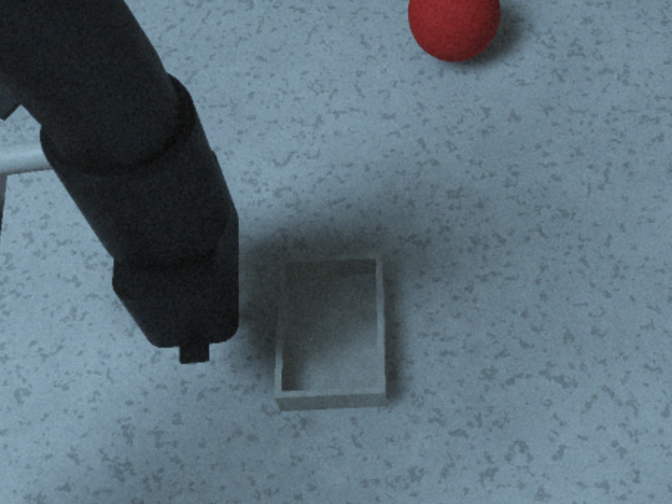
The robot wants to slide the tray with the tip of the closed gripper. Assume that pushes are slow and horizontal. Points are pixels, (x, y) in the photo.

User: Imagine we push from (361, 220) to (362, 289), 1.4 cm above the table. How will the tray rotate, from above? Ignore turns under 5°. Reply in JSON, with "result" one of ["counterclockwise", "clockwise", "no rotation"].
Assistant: {"result": "clockwise"}
